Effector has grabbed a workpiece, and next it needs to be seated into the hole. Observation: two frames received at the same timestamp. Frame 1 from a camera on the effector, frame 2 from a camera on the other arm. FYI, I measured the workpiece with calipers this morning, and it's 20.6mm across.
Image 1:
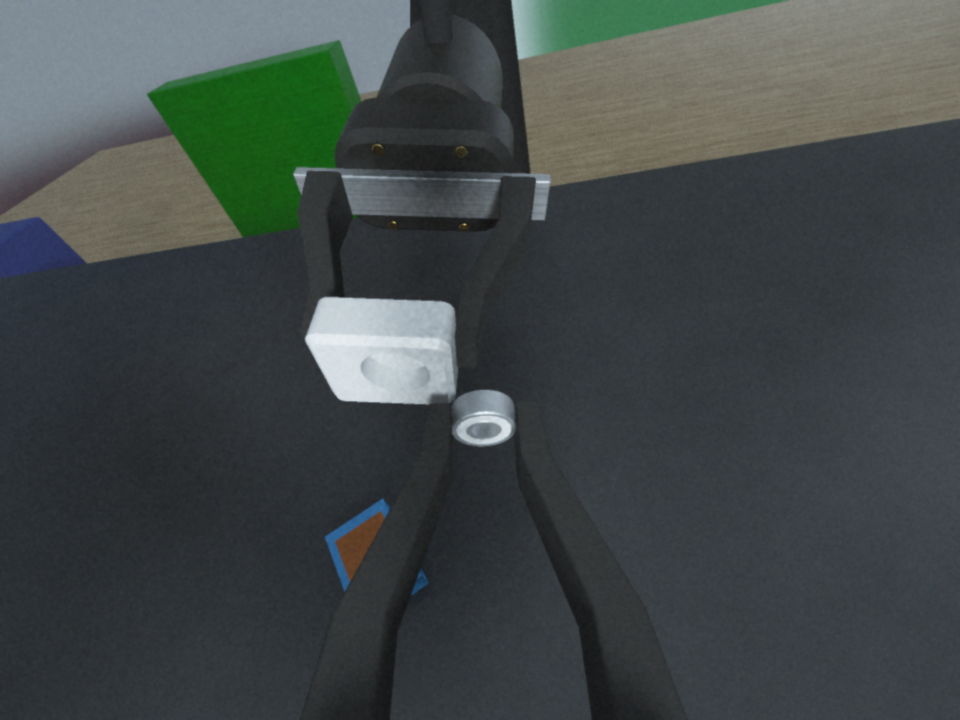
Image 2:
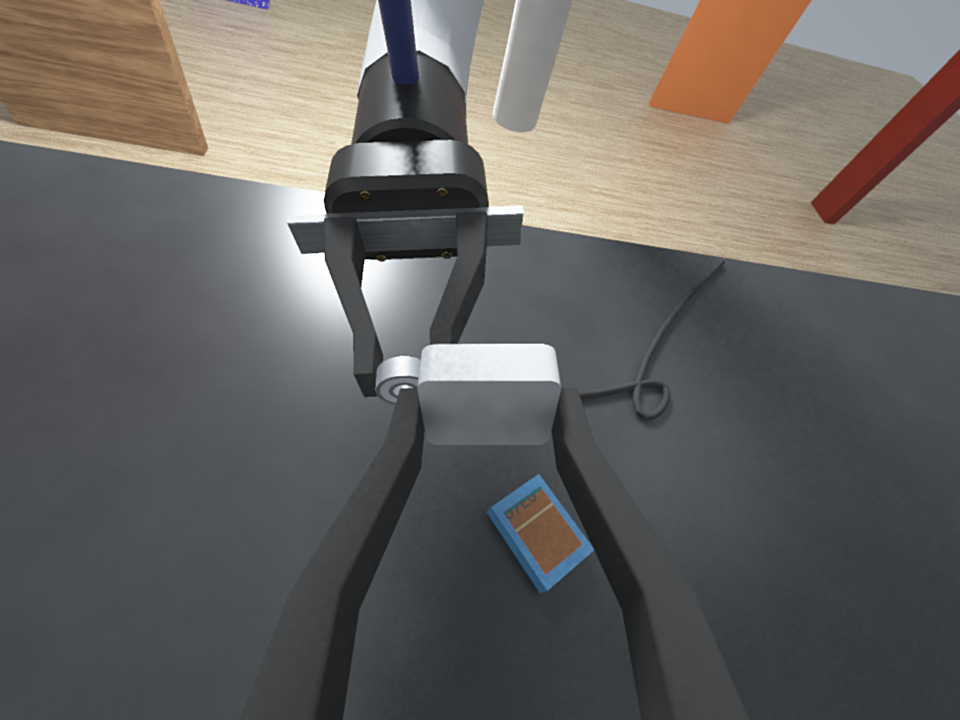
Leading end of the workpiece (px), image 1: [482, 408]
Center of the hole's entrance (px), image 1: [395, 373]
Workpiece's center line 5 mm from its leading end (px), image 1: [483, 421]
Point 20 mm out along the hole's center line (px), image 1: [384, 432]
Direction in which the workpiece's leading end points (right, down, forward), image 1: [-0.05, -0.77, 0.64]
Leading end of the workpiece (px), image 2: [404, 391]
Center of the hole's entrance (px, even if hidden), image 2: [477, 371]
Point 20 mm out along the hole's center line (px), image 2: [477, 329]
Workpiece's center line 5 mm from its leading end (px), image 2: [404, 379]
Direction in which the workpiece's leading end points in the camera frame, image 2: [0.10, 0.80, -0.59]
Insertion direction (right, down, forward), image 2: [0.00, 0.75, -0.66]
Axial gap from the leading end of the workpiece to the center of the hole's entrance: 2.8 mm
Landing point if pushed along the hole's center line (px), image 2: [403, 397]
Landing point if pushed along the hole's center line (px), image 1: [483, 400]
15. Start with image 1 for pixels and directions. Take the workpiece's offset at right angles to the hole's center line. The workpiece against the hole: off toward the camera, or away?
away
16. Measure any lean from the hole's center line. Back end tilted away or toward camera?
toward
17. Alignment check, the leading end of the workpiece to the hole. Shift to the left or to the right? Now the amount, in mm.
Left, 28.7 mm
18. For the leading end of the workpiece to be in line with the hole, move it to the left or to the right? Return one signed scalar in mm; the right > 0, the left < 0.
-28.7
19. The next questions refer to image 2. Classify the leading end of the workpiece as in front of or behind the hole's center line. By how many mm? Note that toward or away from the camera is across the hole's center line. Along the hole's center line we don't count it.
Behind, 17.8 mm
